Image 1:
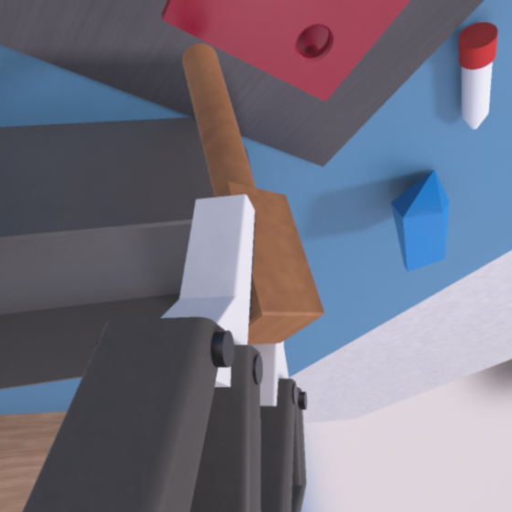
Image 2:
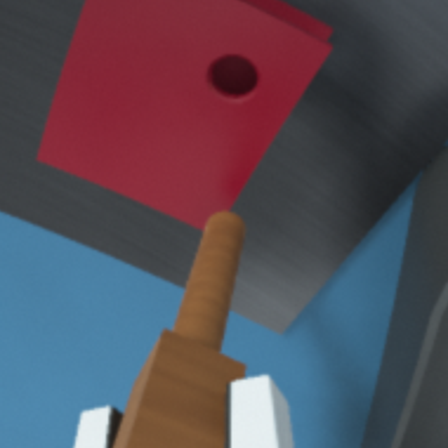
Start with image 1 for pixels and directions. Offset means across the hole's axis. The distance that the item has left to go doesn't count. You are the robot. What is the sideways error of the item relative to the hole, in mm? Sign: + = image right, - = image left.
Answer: -33.8 mm
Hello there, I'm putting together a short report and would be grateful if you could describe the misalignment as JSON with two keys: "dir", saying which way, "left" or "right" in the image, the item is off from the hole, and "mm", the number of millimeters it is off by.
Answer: {"dir": "left", "mm": 33.8}
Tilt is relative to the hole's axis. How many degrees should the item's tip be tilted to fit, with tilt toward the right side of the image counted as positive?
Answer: 3°
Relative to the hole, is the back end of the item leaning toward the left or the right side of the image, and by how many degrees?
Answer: Toward the right side, 3 degrees
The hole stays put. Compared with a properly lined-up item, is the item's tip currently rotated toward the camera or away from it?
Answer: The tip is rotated 4° toward the camera.
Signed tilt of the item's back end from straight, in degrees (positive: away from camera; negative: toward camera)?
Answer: +4°
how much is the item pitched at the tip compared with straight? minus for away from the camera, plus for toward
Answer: +4°
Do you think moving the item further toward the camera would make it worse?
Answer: Yes
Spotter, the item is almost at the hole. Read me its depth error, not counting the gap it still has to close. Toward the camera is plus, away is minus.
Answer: +13.9 mm
